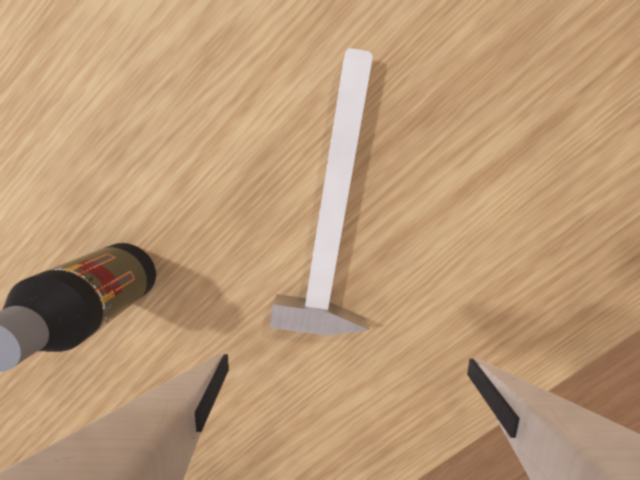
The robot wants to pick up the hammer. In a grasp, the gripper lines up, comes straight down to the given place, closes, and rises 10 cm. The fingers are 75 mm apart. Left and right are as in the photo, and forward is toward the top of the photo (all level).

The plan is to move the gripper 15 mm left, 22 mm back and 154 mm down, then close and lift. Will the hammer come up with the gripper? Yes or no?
Yes

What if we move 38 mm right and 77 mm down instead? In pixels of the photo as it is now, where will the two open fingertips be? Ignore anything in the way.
(336, 275) and (472, 278)

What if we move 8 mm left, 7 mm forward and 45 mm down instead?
(239, 286) and (407, 290)

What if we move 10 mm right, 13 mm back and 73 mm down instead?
(285, 301) and (421, 303)

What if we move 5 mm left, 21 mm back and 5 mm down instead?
(221, 407) and (439, 411)
